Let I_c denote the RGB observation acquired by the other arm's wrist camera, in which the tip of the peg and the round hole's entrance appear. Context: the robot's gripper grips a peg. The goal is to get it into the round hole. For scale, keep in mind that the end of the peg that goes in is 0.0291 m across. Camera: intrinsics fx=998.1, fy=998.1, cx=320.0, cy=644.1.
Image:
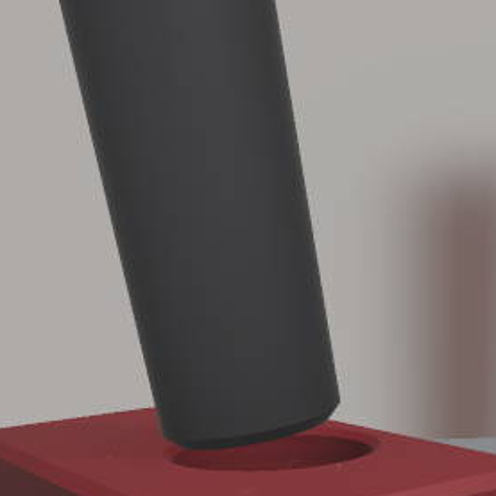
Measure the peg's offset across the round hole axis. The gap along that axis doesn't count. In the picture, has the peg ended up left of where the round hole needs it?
Yes
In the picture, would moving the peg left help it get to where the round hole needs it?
No
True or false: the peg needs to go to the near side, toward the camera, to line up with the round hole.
True
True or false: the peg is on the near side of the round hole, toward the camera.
False
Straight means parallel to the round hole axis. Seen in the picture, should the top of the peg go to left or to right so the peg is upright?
right
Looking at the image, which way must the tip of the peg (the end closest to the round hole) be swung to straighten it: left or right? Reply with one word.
left
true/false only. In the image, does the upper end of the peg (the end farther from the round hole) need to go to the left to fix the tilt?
false
